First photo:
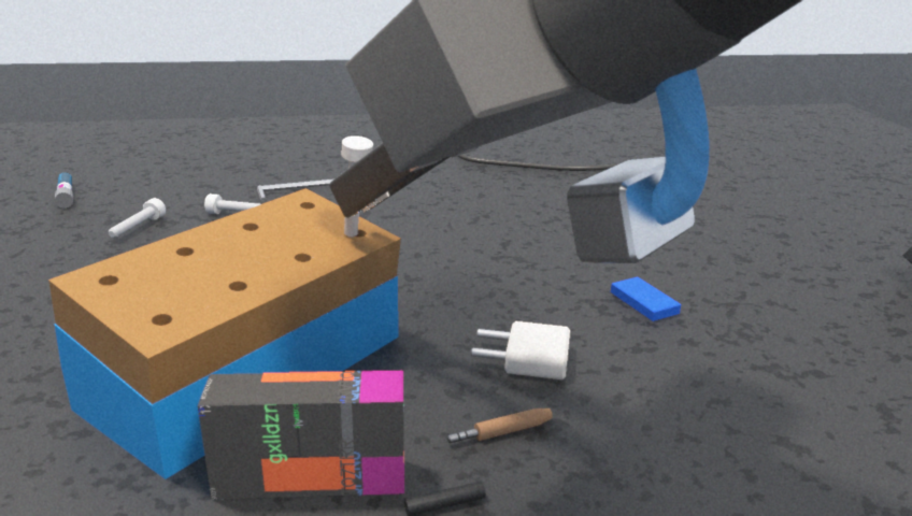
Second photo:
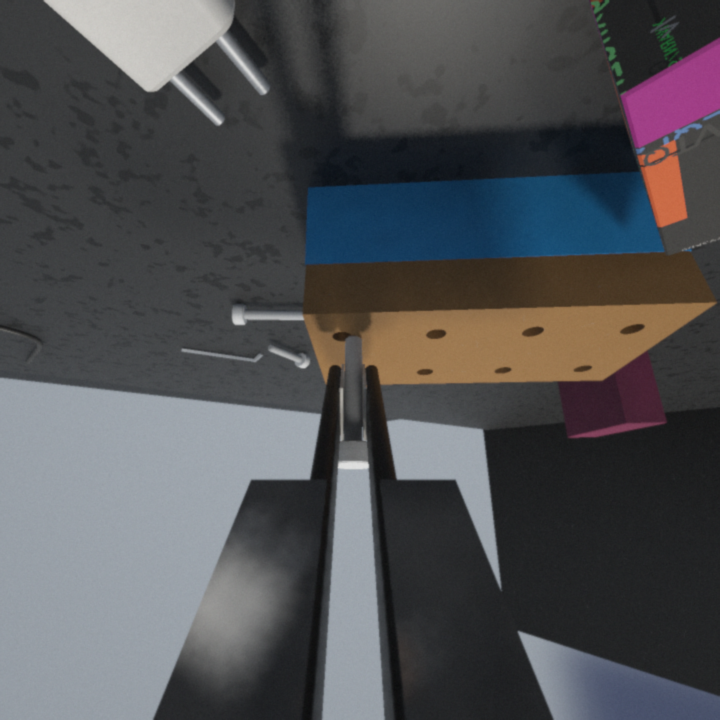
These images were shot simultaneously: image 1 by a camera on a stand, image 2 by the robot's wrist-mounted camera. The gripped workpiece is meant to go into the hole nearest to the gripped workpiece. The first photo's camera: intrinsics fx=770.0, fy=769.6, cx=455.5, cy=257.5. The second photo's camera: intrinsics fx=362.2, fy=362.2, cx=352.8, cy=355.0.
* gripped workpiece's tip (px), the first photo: (350, 234)
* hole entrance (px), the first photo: (358, 233)
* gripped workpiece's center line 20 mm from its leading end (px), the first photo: (353, 199)
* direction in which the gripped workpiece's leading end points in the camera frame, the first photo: [-0.14, 0.85, 0.50]
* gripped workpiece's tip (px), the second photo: (353, 338)
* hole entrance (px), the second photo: (342, 336)
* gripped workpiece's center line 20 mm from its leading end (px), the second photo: (353, 384)
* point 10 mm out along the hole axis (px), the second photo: (341, 359)
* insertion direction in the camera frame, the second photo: [0.00, -0.90, 0.44]
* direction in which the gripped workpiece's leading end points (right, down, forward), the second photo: [0.01, -0.90, 0.44]
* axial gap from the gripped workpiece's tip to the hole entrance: 0.2 mm
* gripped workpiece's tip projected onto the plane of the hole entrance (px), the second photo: (353, 337)
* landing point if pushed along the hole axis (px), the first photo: (350, 235)

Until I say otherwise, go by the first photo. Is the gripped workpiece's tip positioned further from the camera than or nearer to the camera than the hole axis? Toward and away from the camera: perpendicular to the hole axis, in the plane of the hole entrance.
nearer

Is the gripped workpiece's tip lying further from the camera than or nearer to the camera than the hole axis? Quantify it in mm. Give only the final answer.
2.6 mm nearer

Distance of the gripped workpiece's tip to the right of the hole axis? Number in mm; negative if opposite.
-3.9
